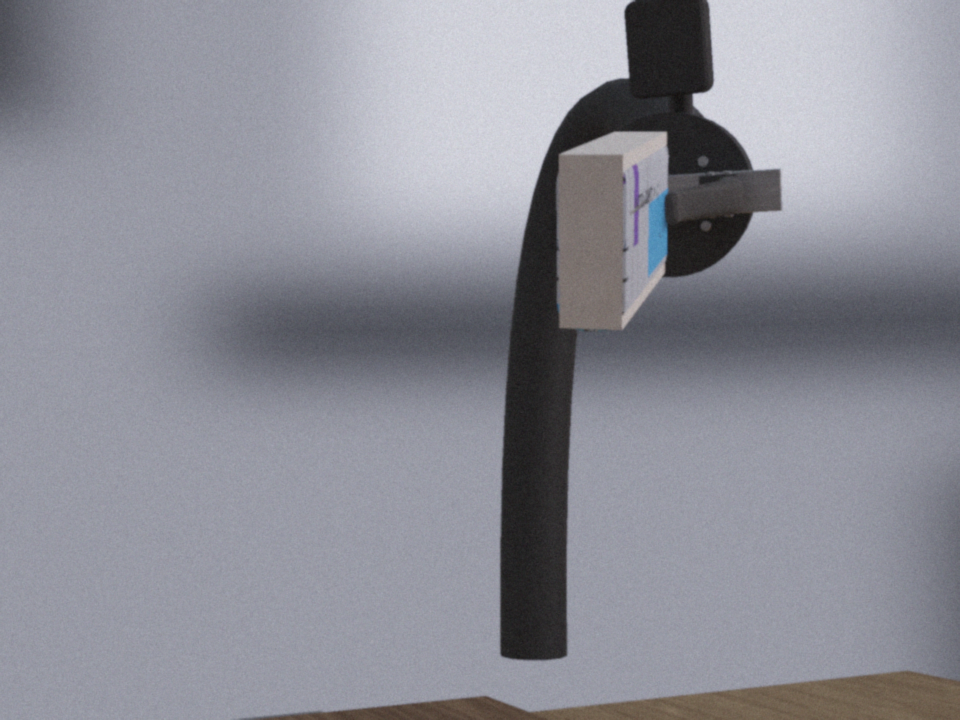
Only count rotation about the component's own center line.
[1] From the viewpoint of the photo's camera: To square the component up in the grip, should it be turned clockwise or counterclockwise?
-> Counterclockwise
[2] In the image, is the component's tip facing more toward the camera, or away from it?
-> Toward
